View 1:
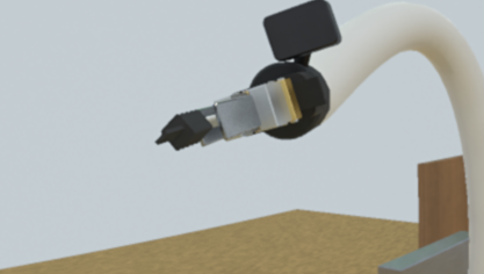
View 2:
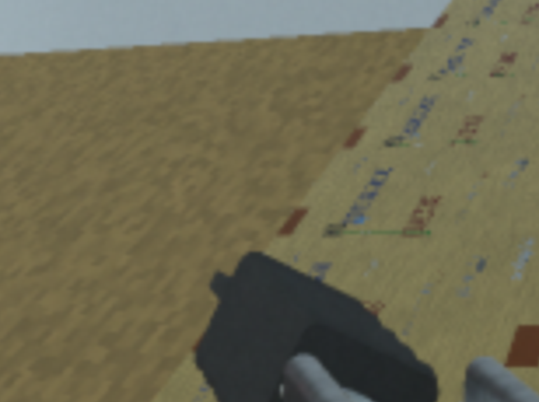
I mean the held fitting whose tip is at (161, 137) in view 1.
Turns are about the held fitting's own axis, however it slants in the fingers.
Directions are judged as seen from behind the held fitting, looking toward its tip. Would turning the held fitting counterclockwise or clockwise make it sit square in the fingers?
Counterclockwise
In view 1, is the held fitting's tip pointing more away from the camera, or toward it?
Toward
